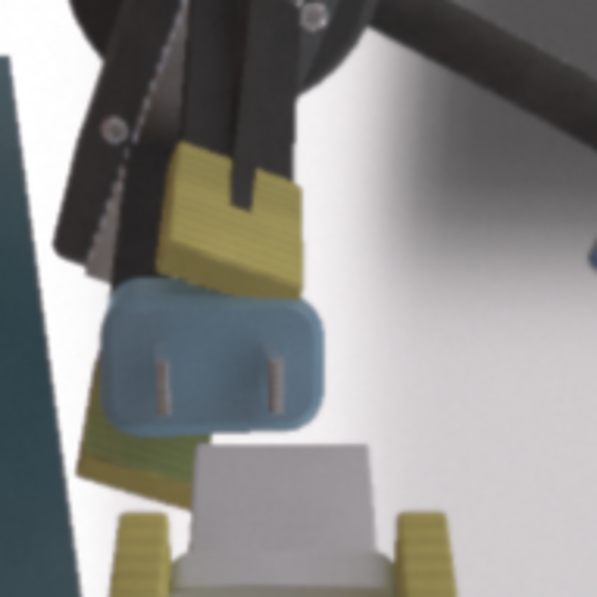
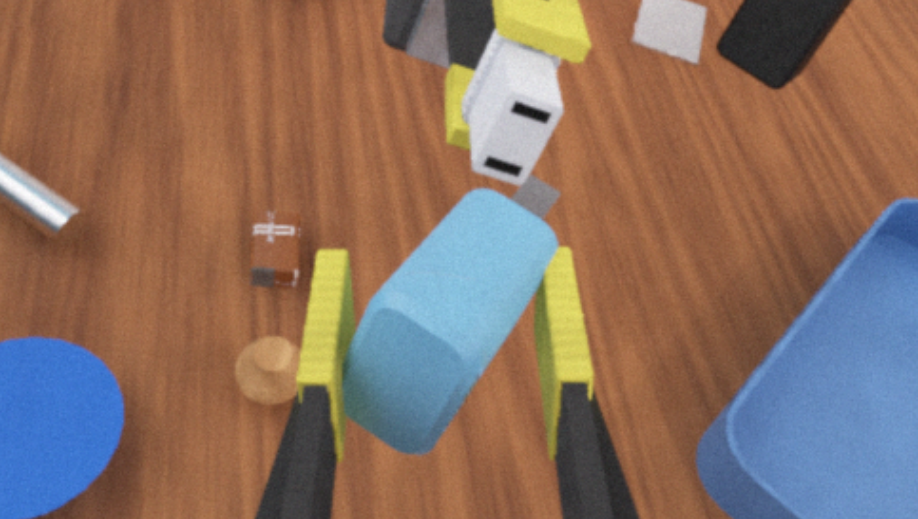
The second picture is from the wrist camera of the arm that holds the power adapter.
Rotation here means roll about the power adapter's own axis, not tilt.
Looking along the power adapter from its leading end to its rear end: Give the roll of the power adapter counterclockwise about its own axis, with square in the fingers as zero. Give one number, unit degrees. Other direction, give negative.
22
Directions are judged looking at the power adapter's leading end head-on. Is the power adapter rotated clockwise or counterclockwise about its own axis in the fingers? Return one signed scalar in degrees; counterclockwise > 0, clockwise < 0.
22
